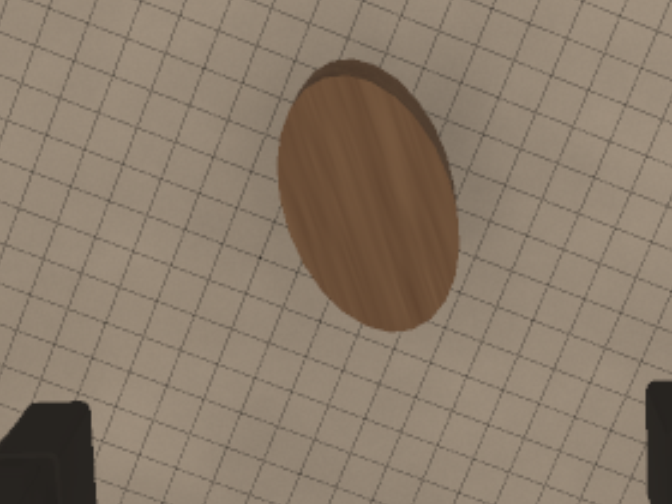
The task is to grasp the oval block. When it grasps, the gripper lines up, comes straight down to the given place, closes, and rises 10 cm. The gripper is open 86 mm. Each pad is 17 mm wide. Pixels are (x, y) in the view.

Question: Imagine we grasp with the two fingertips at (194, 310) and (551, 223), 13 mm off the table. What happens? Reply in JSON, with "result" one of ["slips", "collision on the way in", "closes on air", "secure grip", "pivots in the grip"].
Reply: {"result": "secure grip"}
